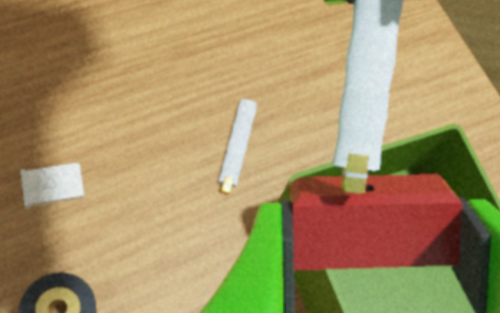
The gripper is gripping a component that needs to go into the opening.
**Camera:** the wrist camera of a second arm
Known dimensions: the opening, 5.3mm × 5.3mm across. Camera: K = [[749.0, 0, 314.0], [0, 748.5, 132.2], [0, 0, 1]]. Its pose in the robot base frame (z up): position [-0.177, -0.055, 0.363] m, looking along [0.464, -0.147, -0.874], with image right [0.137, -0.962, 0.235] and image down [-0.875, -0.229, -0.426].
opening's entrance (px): (361, 187)
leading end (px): (352, 189)
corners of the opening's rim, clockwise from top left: (348, 184), (372, 184), (375, 191), (351, 191)
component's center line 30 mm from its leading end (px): (372, 44)
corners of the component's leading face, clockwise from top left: (340, 186), (362, 188), (365, 194), (342, 191)
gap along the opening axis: 2.6 mm
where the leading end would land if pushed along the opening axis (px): (352, 201)
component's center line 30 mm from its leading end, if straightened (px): (353, 44)
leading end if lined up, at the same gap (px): (361, 176)
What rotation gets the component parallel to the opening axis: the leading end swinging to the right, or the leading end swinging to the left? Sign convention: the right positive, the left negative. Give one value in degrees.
+7
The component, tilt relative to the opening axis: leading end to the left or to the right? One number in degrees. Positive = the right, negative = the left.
-7
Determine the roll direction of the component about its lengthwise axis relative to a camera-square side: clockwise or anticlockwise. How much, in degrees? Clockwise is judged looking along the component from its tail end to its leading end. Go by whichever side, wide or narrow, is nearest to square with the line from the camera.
Hard to tell from this view: probably between 1 deg anticlockwise and 31 deg anticlockwise. I'd look again from closer, or from another side.
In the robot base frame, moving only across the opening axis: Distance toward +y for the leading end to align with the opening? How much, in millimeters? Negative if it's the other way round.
-3.3
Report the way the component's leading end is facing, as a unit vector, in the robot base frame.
[-0.80, -0.13, -0.59]
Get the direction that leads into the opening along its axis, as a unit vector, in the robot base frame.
[-0.75, -0.26, -0.61]
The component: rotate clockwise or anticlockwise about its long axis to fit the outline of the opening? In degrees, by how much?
Unclear from this view: probably between 18 deg clockwise and 11 deg anticlockwise. I'd look again from closer, or from another side.
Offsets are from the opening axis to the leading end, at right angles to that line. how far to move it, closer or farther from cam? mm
farther, 9.8 mm
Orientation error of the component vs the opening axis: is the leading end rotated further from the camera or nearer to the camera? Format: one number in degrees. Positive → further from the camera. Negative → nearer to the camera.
-4
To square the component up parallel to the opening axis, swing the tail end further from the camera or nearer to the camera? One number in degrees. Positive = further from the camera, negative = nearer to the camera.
-4
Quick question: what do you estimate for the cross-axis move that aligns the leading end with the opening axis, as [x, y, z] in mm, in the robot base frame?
[6.6, -3.3, -6.7]
